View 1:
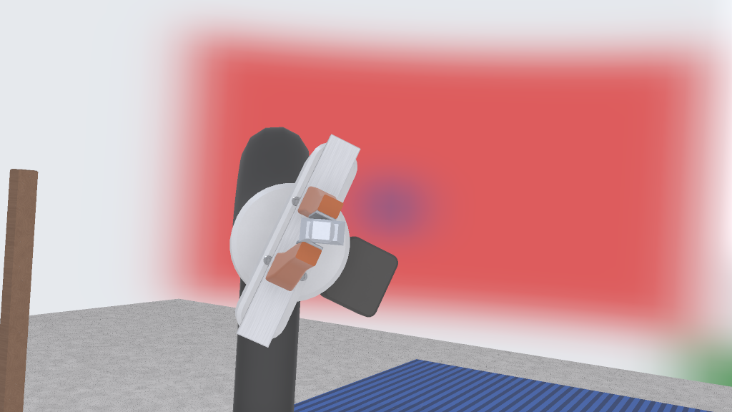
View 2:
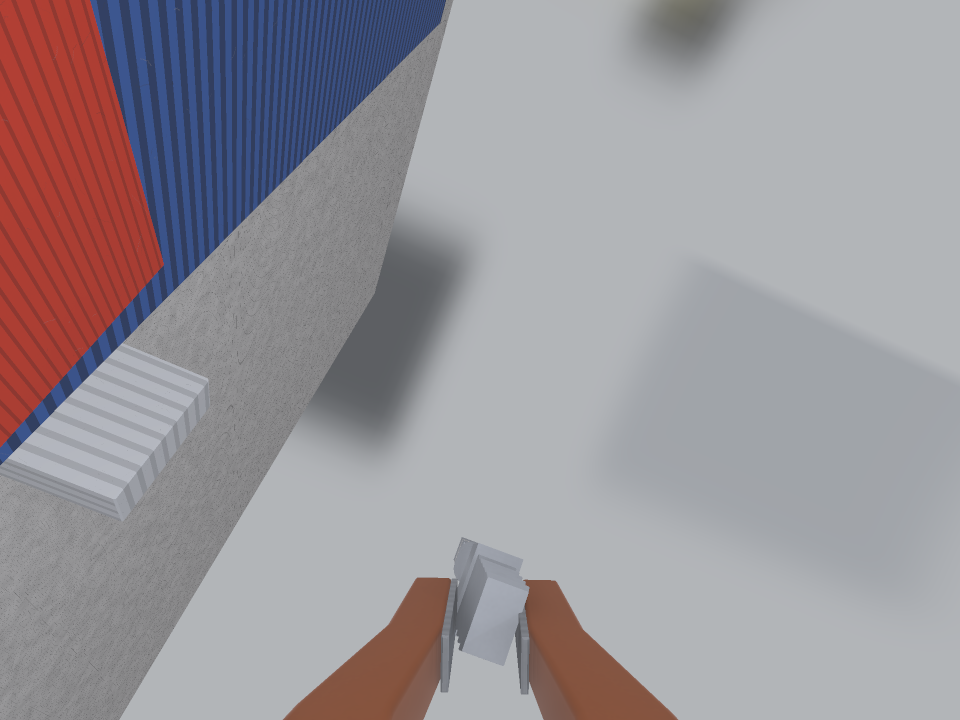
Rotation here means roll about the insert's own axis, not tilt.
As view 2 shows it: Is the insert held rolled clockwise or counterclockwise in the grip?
clockwise
